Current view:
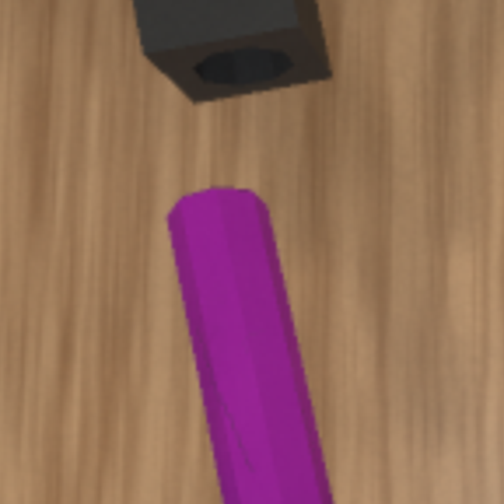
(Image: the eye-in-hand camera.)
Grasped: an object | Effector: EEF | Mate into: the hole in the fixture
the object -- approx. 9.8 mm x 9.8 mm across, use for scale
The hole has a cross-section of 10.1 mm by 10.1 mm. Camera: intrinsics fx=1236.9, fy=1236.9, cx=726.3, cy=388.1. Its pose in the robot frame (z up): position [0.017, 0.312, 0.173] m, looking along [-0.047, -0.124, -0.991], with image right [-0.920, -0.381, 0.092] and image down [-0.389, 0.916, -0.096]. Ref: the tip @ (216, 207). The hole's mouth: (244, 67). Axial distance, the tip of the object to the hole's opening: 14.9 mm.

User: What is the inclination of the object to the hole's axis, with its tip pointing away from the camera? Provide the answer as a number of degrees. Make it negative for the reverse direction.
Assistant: 11
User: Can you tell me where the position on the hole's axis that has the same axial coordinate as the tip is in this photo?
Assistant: (270, 194)
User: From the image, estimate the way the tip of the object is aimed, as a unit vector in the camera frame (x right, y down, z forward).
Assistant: [-0.29, -0.92, 0.25]
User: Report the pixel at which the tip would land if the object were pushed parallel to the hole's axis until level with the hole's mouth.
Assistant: (191, 80)
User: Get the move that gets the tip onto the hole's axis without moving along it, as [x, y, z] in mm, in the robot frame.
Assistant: [-5.0, -3.6, 0.9]
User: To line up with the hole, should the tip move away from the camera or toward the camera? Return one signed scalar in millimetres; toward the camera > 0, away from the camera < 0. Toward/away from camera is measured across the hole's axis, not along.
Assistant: 2
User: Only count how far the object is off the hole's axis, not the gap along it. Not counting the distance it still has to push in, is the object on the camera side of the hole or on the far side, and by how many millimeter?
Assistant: On the far side, 2 mm.
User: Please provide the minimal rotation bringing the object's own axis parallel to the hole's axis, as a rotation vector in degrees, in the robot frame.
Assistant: [-9, -6, -3]
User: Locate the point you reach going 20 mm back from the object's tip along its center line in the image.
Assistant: (251, 372)
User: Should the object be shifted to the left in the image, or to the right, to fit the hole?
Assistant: It should be shifted to the right.
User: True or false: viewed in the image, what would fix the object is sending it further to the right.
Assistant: True
